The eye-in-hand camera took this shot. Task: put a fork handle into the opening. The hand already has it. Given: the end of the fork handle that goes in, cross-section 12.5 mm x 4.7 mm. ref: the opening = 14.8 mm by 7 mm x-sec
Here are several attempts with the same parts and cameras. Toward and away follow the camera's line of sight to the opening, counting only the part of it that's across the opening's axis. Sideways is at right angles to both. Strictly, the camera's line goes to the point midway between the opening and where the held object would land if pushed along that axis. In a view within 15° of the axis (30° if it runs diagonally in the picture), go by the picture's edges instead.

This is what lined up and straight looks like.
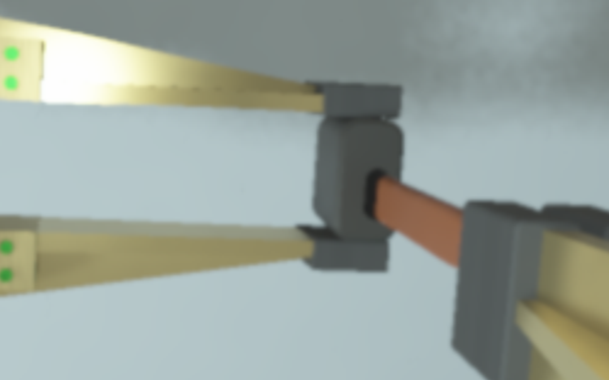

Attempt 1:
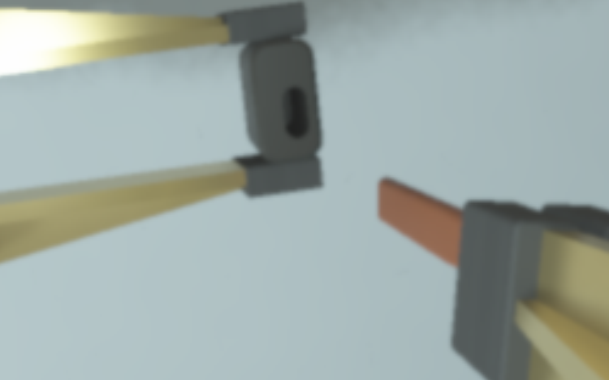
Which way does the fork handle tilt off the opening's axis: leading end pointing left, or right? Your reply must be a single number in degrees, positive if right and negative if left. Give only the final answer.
0
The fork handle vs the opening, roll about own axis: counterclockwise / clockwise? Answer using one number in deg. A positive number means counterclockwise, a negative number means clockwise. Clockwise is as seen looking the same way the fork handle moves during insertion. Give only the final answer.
-7
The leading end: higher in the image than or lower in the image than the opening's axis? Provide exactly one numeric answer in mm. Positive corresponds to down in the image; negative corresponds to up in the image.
22
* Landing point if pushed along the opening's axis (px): (372, 190)
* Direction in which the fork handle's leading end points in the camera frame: [0.02, -0.12, 0.99]

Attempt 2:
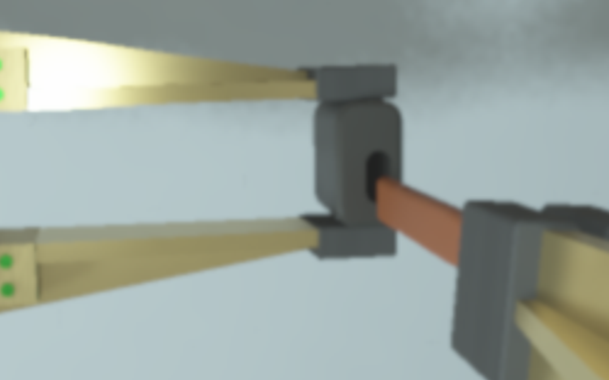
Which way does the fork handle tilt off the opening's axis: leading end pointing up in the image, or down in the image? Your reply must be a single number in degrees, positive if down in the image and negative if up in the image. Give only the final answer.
0
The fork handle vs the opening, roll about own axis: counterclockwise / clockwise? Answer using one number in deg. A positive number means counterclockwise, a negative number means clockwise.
1
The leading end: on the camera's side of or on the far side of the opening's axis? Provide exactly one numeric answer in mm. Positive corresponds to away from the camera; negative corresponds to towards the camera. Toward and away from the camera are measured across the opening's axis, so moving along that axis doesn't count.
3
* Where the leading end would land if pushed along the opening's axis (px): (381, 196)
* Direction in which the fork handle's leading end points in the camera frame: [0.02, -0.12, 0.99]
